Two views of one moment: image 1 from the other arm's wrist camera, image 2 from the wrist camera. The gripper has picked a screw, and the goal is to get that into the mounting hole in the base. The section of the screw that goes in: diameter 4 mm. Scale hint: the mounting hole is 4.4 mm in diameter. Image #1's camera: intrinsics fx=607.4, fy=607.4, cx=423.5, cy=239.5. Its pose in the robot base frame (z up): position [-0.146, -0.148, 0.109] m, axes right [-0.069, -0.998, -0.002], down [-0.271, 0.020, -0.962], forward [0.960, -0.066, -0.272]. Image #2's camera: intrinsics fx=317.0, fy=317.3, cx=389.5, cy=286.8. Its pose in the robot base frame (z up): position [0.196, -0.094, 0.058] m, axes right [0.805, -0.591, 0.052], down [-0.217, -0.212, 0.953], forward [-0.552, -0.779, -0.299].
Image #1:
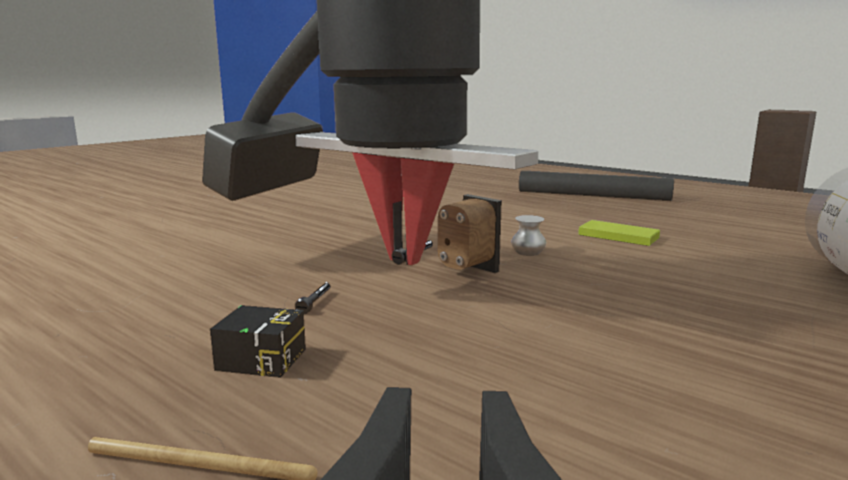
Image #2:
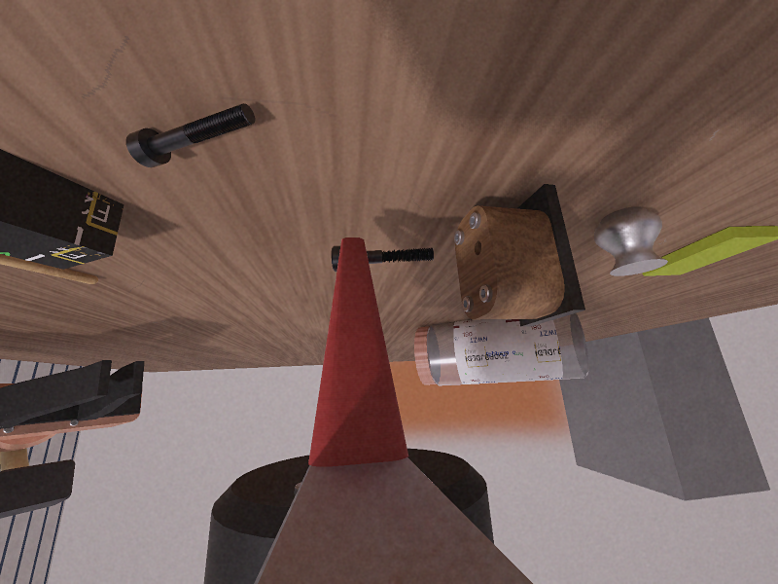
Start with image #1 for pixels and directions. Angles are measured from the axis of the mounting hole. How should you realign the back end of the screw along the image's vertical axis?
Tilt it up
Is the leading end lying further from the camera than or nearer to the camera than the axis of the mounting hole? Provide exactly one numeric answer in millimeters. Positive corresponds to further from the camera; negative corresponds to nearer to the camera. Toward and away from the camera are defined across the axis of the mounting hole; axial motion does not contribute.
-2
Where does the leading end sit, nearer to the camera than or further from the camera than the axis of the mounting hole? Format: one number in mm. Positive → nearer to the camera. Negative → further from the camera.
2
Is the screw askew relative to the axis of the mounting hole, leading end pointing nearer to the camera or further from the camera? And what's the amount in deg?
11 degrees further
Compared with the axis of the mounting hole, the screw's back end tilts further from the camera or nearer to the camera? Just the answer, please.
nearer
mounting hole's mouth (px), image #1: (447, 241)
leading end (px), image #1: (430, 243)
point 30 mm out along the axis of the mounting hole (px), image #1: (406, 253)
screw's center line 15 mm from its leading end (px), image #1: (413, 250)
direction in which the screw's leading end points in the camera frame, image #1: [0.55, -0.22, 0.81]
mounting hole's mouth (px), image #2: (477, 248)
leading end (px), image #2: (432, 254)
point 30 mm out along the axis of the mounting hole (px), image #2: (381, 243)
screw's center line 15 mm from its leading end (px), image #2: (382, 256)
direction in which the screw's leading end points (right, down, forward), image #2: [1.00, -0.05, 0.03]
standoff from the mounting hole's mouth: 14 mm
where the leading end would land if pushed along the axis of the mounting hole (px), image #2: (477, 255)
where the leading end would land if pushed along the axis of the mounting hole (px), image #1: (448, 238)
